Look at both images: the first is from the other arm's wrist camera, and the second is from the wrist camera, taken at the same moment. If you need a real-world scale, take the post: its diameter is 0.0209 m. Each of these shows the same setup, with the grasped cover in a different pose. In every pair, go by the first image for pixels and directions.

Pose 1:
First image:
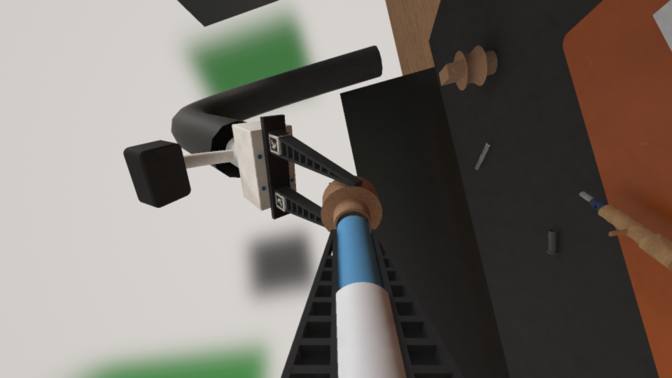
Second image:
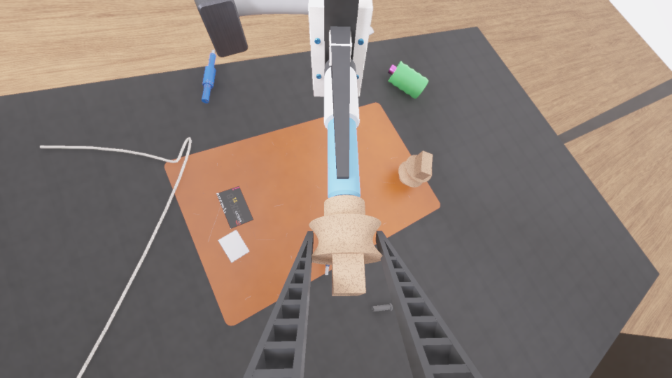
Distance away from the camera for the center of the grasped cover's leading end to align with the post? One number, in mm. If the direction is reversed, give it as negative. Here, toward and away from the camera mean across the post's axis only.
0

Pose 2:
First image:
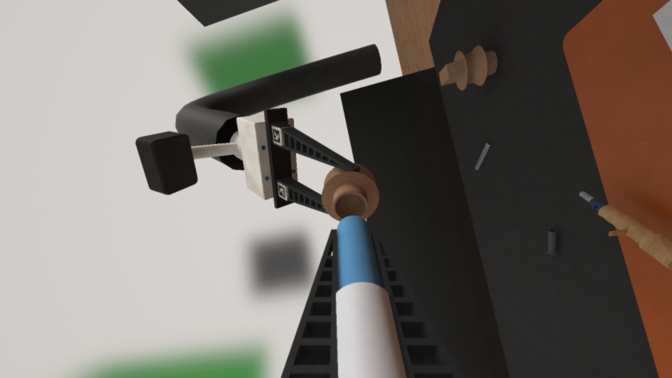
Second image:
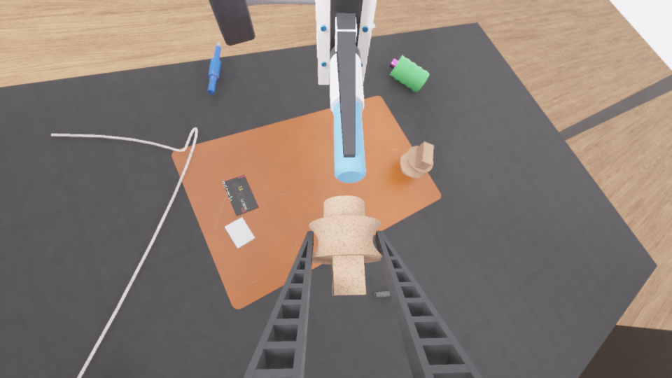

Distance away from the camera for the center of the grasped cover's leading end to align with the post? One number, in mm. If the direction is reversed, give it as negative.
5

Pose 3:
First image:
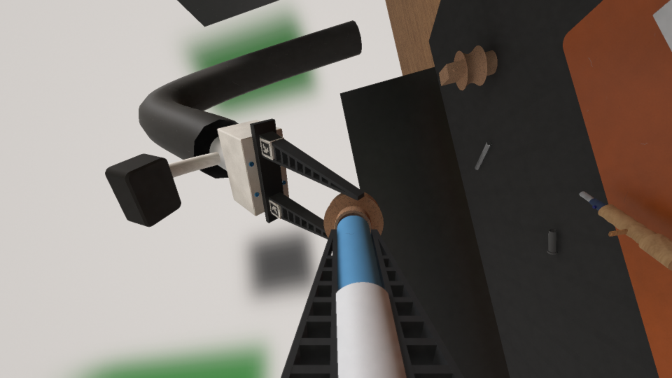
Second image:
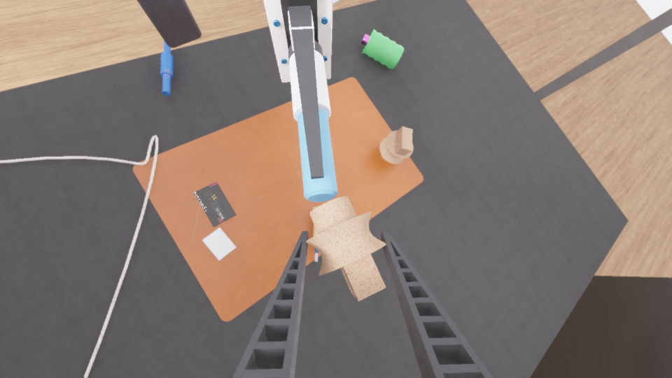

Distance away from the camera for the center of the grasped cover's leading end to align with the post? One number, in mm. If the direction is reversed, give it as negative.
-4

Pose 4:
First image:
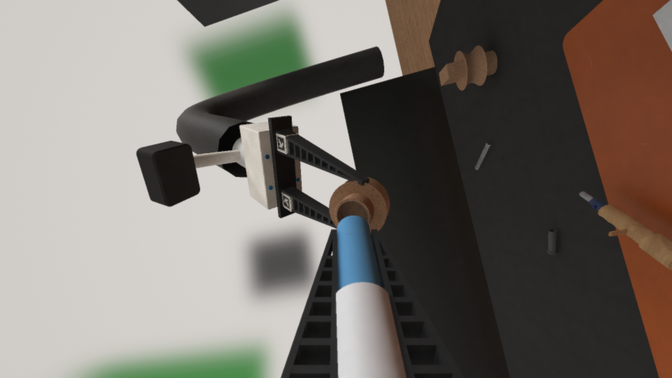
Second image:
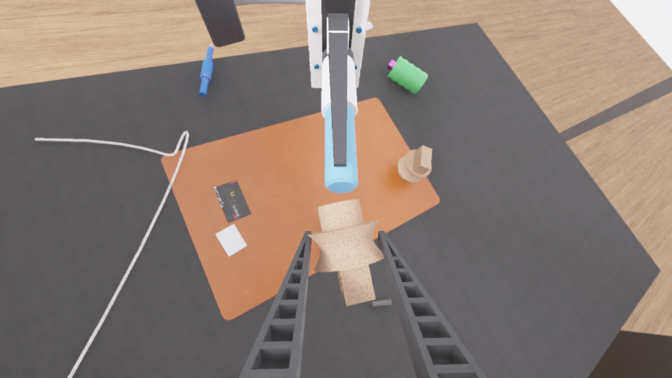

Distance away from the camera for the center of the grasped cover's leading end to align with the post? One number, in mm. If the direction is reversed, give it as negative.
2

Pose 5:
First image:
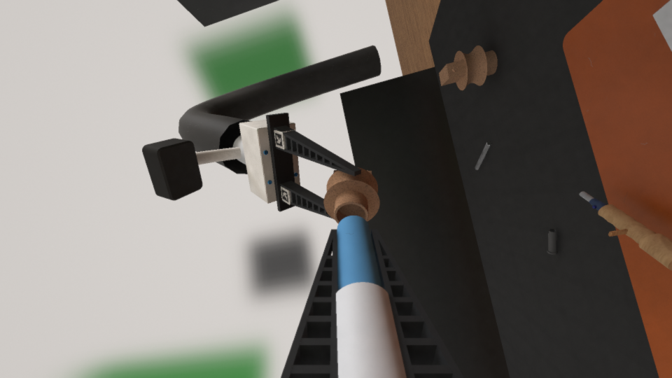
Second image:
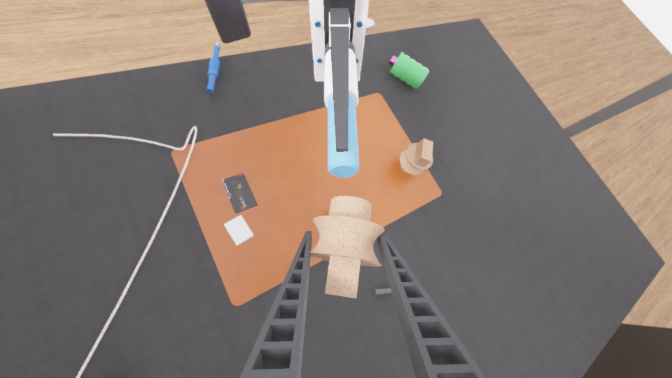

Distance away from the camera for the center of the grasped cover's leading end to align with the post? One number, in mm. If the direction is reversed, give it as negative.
-4
